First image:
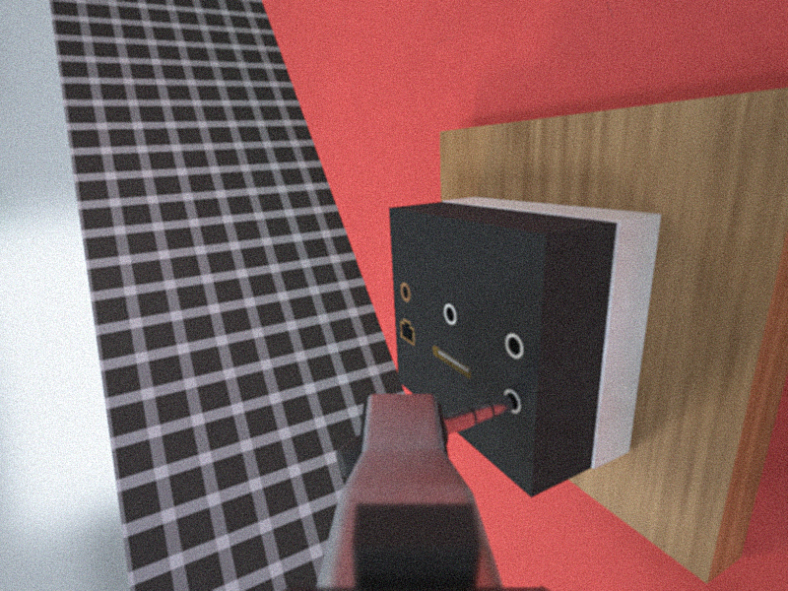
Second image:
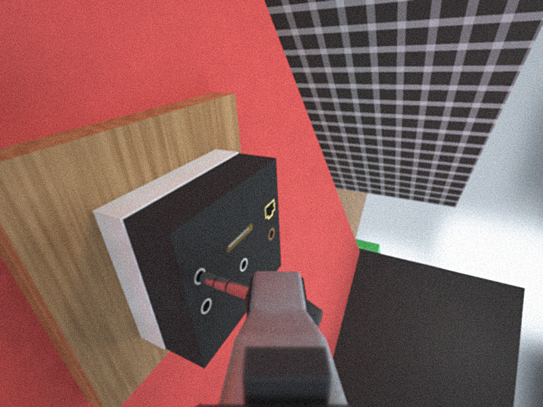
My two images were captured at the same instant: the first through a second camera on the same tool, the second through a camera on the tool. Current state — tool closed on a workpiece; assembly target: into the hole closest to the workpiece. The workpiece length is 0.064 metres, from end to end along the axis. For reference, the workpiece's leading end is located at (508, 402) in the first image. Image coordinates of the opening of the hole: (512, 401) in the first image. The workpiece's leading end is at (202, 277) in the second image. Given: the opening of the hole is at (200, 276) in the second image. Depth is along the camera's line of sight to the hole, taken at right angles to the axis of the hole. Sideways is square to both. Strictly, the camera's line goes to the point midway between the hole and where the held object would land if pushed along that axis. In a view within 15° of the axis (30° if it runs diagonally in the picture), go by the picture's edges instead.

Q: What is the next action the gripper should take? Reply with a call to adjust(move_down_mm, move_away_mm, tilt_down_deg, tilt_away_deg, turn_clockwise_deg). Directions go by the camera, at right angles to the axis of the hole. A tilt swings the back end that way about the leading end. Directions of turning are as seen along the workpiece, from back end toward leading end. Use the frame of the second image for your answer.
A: adjust(0.0, 0.0, 0, 0, 0)
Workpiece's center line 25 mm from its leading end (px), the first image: (450, 423)
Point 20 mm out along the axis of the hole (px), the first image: (466, 417)
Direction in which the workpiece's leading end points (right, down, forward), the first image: [0.89, -0.19, 0.43]
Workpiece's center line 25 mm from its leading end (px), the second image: (242, 291)
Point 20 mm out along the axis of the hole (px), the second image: (231, 287)
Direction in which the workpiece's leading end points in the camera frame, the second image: [-0.89, -0.19, 0.43]
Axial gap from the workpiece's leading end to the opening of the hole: 1.5 mm
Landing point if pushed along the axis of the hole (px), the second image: (200, 276)
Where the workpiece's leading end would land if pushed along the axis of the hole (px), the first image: (512, 401)
